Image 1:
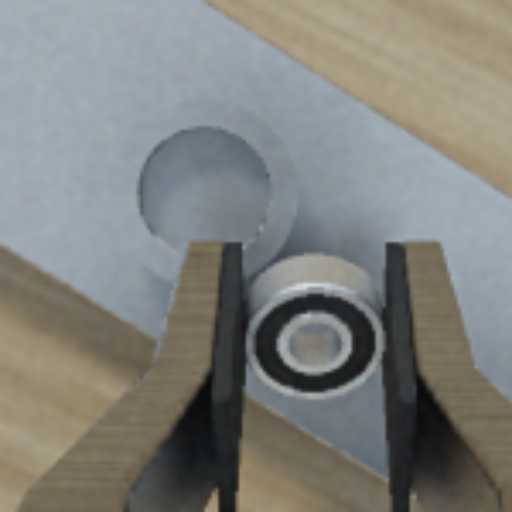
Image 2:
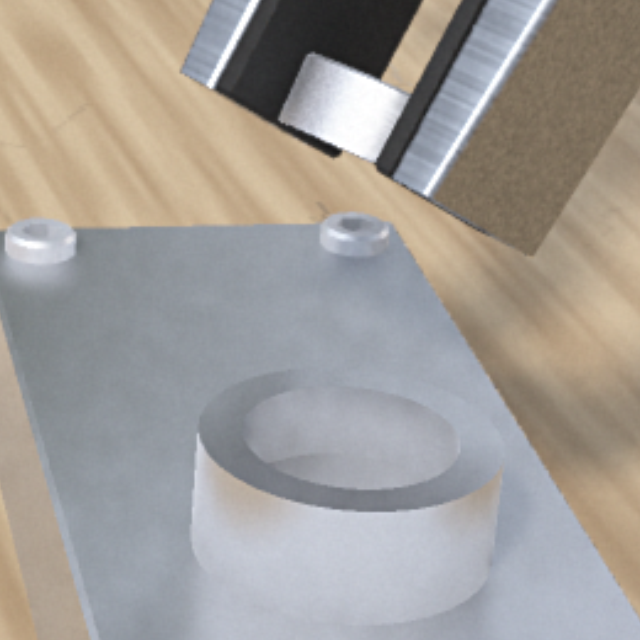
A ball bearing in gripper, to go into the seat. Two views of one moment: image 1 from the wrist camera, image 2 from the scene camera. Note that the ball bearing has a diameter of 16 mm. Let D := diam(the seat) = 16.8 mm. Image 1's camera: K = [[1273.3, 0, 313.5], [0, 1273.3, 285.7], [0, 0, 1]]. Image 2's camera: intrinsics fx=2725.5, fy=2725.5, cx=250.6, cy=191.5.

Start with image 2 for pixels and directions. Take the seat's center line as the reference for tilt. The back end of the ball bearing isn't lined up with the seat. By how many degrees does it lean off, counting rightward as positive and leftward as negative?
+19°

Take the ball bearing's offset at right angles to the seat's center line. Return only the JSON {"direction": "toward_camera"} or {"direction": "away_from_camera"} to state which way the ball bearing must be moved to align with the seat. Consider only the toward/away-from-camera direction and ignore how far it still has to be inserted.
{"direction": "toward_camera"}

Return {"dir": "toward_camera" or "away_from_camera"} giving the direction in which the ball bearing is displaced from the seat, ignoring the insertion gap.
{"dir": "away_from_camera"}

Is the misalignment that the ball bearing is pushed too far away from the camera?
Yes

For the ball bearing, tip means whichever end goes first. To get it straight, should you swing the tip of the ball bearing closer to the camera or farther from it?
farther
